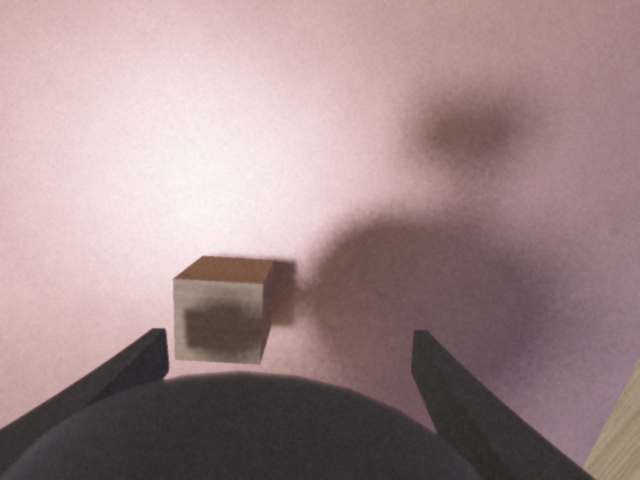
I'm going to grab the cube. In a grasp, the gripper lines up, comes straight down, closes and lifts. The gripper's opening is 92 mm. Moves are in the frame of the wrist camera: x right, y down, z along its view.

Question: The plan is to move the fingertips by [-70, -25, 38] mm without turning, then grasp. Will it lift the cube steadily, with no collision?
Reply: No
